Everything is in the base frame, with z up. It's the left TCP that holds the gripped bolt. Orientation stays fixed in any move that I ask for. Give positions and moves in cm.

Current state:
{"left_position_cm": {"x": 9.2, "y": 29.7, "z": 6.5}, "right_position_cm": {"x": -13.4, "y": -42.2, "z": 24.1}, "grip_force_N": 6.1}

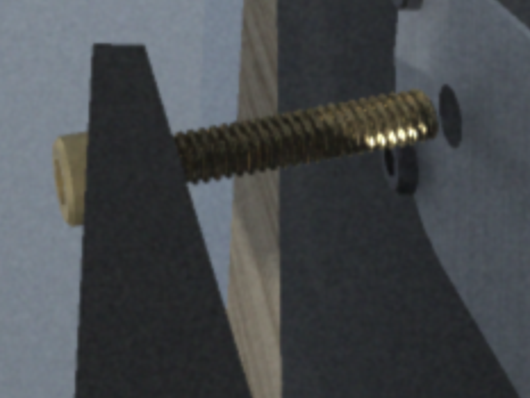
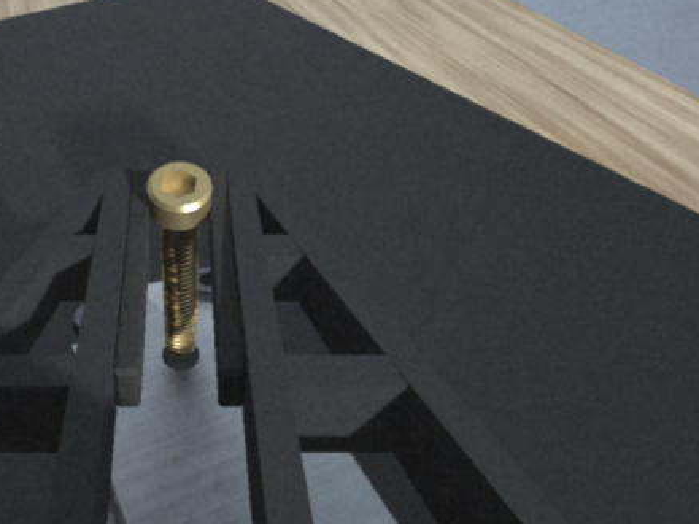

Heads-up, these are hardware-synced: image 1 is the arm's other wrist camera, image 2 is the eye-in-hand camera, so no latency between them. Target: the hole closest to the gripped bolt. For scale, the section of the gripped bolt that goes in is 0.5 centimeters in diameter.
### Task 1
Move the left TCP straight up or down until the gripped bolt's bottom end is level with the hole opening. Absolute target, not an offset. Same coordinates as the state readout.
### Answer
{"x": 9.2, "y": 29.7, "z": 6.3}
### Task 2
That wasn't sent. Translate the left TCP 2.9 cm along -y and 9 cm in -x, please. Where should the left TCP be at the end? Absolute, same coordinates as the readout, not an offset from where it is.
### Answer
{"x": 0.2, "y": 26.8, "z": 6.5}
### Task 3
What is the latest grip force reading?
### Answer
6.1 N
